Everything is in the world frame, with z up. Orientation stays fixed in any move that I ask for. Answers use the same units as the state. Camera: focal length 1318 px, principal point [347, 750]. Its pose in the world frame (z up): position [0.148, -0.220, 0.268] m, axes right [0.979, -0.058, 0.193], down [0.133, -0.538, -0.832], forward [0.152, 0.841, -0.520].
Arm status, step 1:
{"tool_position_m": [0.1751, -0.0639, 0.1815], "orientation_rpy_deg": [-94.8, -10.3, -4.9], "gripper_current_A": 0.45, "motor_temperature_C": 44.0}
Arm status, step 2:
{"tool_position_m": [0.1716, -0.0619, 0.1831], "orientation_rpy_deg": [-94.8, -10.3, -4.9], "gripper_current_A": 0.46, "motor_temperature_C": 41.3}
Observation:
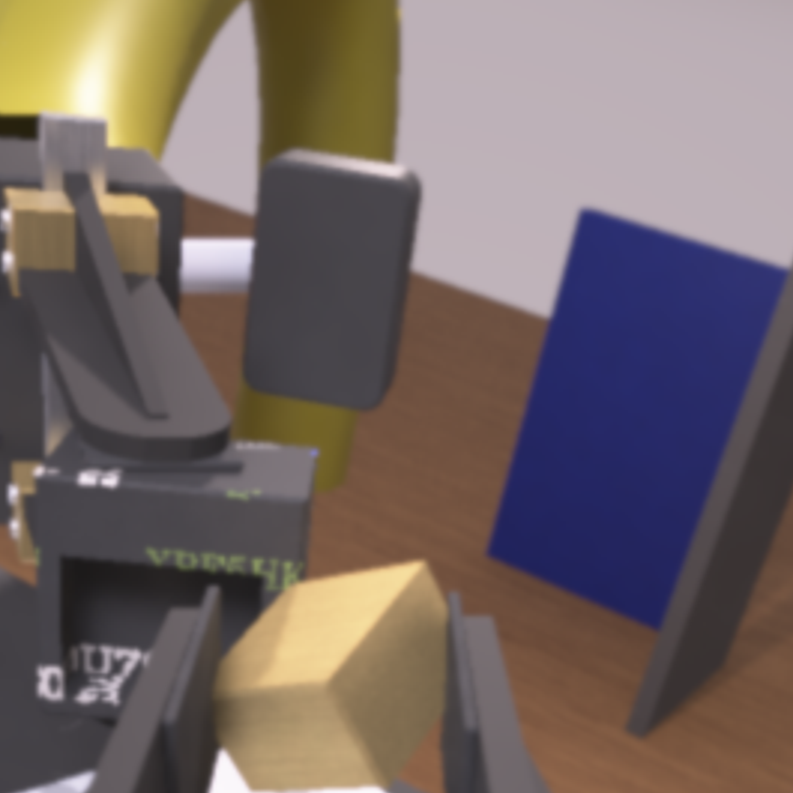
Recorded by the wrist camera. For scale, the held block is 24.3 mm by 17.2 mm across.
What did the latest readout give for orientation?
[-94.8, -10.3, -4.9]
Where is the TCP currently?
[0.1716, -0.0619, 0.1831]
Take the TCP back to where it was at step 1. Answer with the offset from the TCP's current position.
[0.0035, -0.0020, -0.0016]
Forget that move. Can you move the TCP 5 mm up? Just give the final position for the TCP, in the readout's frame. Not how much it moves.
[0.1716, -0.0619, 0.1881]
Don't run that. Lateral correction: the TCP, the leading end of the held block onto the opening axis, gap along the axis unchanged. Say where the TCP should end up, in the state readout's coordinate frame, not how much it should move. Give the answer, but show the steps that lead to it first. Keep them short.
Now at [0.1716, -0.0619, 0.1831]
Move by [-0.0316, 0.0023, -0.0125]
x: 0.1716 - 0.0316 = 0.1400
y: -0.0619 + 0.0023 = -0.0596
z: 0.1831 - 0.0125 = 0.1706
Answer: [0.1400, -0.0596, 0.1706]
